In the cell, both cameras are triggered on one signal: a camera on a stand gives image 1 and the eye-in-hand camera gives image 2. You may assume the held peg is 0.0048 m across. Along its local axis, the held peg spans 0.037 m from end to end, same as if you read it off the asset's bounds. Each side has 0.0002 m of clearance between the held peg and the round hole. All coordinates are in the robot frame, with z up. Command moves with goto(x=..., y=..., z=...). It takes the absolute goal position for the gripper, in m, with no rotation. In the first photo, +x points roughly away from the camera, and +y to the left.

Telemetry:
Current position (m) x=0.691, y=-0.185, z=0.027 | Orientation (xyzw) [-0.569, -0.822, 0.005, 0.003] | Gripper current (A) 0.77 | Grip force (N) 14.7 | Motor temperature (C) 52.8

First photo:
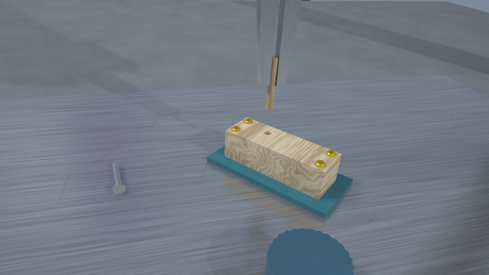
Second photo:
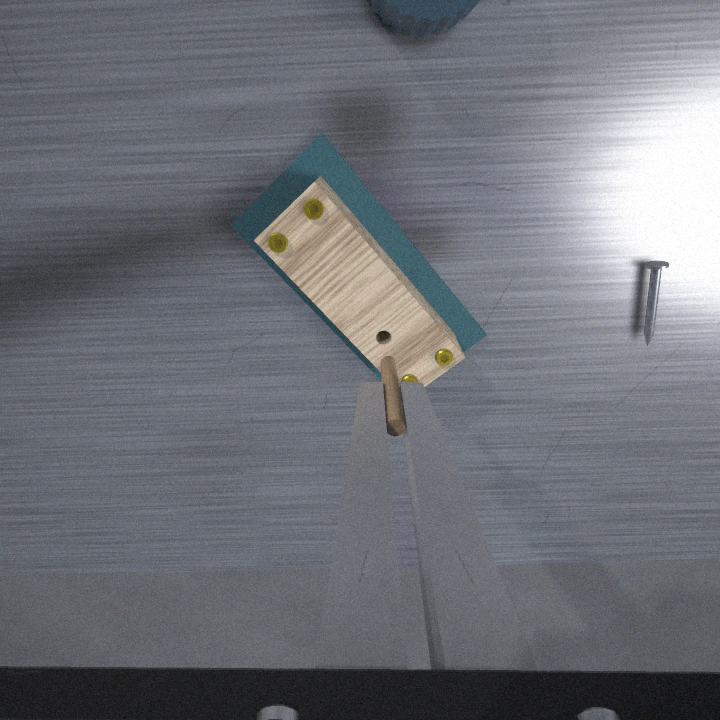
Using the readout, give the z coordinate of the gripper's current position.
0.027
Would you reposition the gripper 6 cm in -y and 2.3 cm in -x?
goto(x=0.668, y=-0.245, z=0.027)
